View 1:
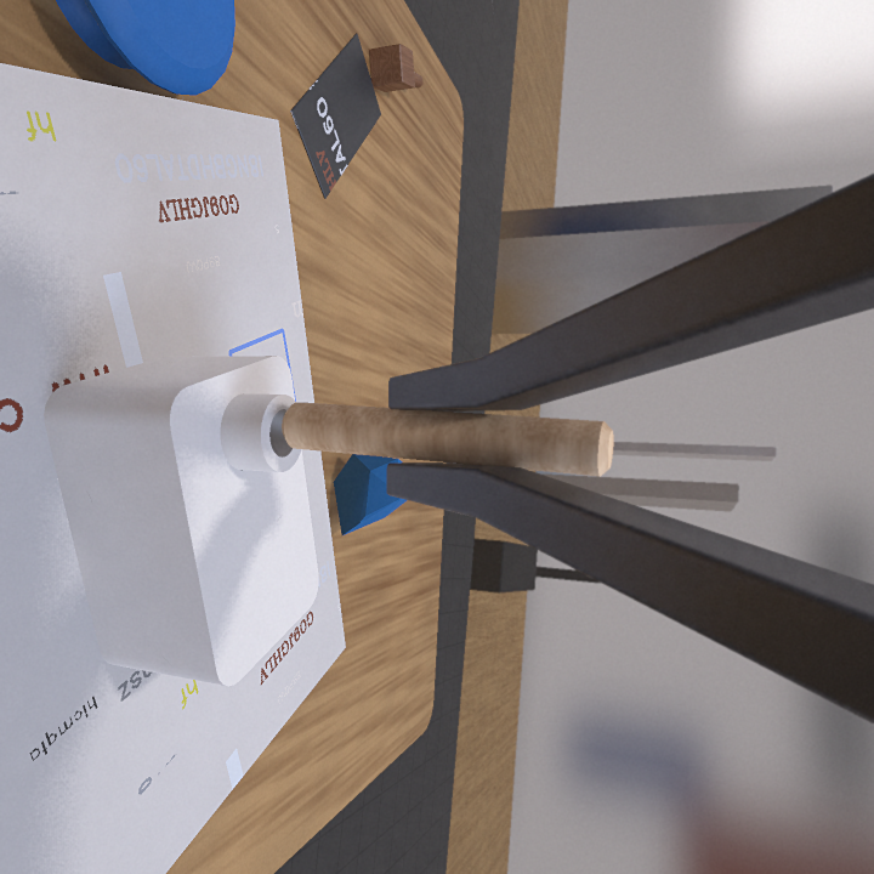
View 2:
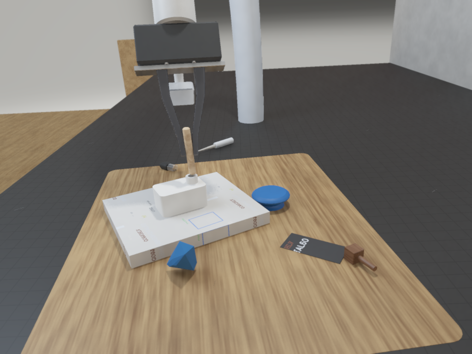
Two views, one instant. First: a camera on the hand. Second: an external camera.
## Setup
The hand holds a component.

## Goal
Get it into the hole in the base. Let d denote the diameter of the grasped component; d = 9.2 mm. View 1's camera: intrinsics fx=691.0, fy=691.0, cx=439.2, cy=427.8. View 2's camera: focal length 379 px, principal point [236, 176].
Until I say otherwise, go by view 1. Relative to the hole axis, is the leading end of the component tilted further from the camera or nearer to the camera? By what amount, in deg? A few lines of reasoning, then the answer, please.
If it were straight, the component would be seen about 58° from end-on
It's seen about 57° from end-on
Its tail end leans 58 - 57 = 1° nearer to the camera, so its leading end points further from the camera
Final answer: further, 1°
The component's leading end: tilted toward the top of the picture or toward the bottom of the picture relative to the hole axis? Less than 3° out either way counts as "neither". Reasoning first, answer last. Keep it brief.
Leading end at [291, 424]
50 mm back along its center line: [539, 444]
If it were straight, that would be at [541, 432]
The difference has a component of 11.4 px toward the bottom of the picture
At about 5.8 px/mm, that's 11.4 / 5.8 = 2.0 mm
Its tail end leans asin(2.0 / 50) = 2° that way, so its leading end points toward the top of the picture
Final answer: neither
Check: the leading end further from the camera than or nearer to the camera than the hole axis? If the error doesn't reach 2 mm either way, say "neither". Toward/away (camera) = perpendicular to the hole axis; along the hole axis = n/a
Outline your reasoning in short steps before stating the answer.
View 1: leading end at [291, 424], hole at [283, 433]
View 2: leading end at [192, 173], hole at [191, 175]
Let g be the gap along the axis, d the offset away from view 1's camera, and s the offset downward in view 1
s ≈ -1.7 mm
In view 1 it looks 1.4 mm out along the axis: 0.84 g + 0.54 d = 1.4
In view 2 it looks 2.1 mm out along the axis: 0.92 g - 0.39 d - 0.01 s = 2.1
Solving: g = 2.0 mm, d = -0.6 mm
Final answer: neither
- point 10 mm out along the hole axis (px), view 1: [327, 434]
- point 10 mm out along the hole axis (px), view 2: [190, 168]
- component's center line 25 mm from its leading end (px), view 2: [190, 155]
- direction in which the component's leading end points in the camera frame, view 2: [0.09, 0.92, 0.39]
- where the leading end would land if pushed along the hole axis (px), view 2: [192, 175]
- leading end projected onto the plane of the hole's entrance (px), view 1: [282, 424]
